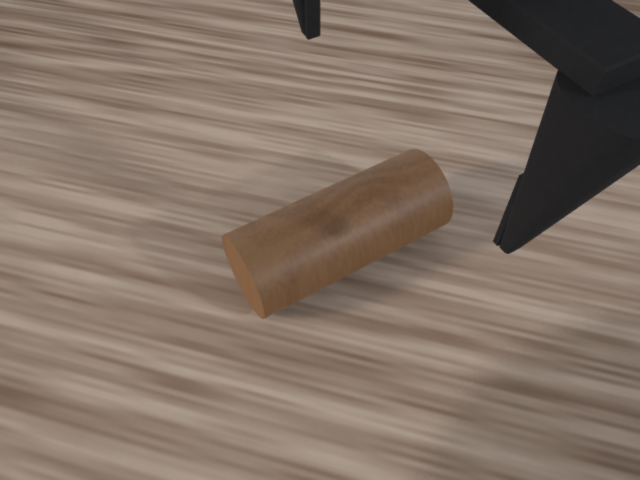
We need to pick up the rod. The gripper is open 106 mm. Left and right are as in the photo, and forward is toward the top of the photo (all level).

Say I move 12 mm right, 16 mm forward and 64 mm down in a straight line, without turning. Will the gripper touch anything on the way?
Yes.
